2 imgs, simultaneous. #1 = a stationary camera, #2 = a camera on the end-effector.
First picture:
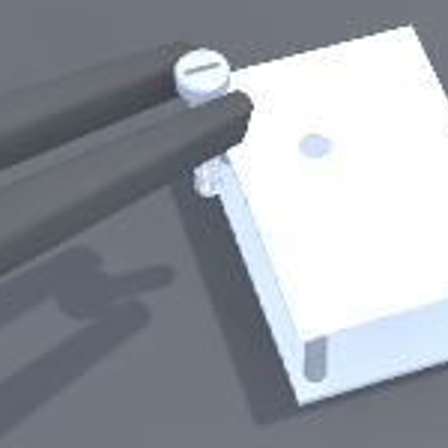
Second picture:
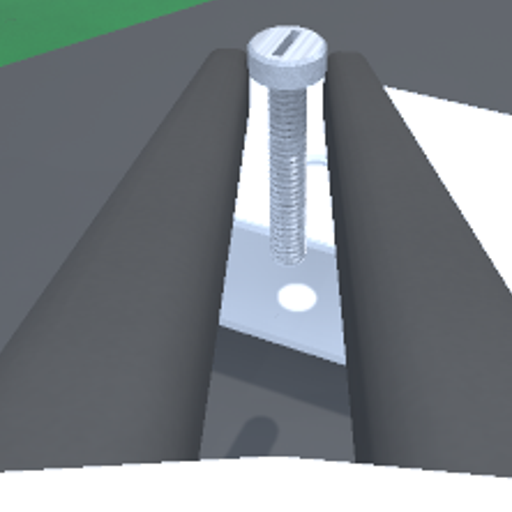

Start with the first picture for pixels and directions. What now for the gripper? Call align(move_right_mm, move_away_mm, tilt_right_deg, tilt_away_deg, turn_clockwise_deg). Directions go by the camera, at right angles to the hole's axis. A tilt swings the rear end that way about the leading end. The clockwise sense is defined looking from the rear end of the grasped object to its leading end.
align(23.4, 13.0, 1, -1, 0)
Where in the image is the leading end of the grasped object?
(208, 186)
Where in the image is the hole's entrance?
(314, 143)
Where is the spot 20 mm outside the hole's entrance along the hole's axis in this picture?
(316, 87)
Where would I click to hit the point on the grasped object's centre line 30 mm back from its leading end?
(203, 99)
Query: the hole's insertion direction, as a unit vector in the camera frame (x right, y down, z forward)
[-0.01, 0.70, 0.71]
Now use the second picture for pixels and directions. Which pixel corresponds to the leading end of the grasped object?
(288, 255)
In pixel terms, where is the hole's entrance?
(316, 167)
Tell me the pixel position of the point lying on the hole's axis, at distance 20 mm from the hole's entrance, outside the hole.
(320, 76)
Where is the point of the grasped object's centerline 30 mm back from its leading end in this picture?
(287, 100)
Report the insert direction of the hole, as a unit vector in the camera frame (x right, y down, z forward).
[-0.03, 0.87, 0.48]
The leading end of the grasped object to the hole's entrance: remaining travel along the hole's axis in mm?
1.8 mm
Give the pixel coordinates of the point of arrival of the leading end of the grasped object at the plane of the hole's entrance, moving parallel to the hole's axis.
(288, 263)
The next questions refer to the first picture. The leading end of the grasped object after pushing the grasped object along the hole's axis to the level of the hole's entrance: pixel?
(209, 191)
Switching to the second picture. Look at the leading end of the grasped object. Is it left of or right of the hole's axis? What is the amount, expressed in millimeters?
Left, 4.3 mm
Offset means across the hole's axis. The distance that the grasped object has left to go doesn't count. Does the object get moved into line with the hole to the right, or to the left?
right
